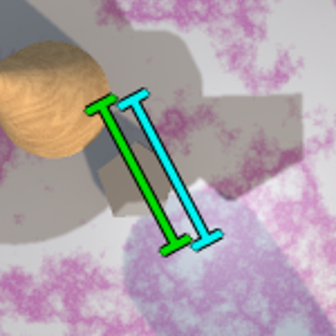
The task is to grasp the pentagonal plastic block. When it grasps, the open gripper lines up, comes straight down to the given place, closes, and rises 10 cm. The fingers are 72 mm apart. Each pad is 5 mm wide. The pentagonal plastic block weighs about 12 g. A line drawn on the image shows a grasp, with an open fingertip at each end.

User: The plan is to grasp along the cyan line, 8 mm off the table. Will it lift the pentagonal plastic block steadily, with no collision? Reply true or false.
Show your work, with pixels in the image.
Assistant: Open fingertips: (133, 99) and (207, 240)
Way in: clear.
The fingers overlap it by 9 mm from their tips.
They only catch its edge, so the first finger pushes it aside.
Answer: false
